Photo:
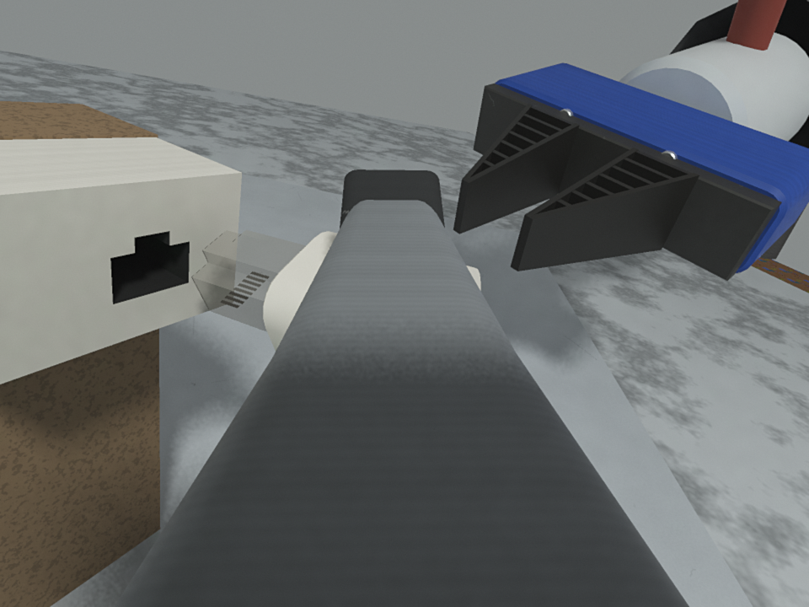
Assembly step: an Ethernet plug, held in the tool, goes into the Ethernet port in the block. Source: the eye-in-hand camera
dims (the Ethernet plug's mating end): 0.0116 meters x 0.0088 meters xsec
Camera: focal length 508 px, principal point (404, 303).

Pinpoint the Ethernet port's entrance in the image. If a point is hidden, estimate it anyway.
(153, 271)
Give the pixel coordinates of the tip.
(226, 269)
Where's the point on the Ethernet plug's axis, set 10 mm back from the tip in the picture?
(278, 285)
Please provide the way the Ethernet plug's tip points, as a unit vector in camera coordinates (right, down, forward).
[-0.88, -0.26, 0.40]
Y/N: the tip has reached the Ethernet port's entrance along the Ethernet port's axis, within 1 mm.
No
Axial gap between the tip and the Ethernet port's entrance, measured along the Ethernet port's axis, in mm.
5.3 mm
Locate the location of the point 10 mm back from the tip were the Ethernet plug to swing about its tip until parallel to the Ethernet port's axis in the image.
(275, 294)
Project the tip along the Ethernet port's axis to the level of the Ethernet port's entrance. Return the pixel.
(202, 256)
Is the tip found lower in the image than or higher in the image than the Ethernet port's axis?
Higher
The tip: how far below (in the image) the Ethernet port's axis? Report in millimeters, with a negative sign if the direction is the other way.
-5.4
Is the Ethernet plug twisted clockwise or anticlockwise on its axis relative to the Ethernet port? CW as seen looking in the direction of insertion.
Anticlockwise
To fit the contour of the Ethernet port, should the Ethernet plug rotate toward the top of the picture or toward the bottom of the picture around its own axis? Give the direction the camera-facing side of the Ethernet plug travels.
Up
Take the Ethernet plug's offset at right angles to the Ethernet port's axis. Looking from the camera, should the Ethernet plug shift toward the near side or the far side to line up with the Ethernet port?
Near side
